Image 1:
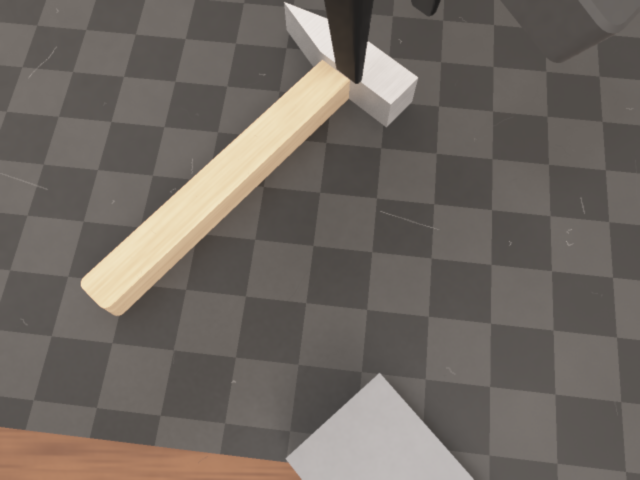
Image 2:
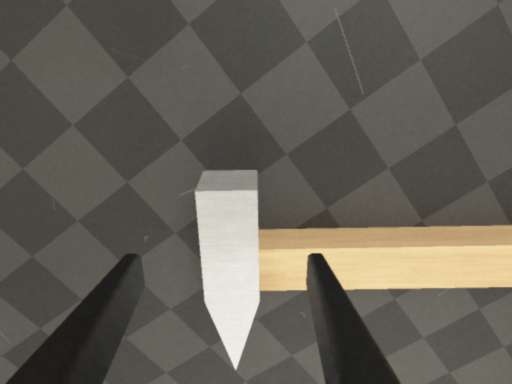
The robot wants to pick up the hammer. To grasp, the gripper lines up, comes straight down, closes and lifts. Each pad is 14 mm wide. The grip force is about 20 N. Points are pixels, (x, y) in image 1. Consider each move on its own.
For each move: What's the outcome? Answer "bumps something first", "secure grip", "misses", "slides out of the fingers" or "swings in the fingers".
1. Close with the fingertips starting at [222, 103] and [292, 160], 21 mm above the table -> misses
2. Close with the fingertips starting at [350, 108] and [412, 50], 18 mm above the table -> secure grip
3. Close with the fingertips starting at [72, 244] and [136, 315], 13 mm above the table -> swings in the fingers
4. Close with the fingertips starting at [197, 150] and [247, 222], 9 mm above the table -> swings in the fingers
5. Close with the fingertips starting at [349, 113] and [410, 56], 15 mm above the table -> secure grip
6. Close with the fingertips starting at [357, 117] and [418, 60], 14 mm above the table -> secure grip
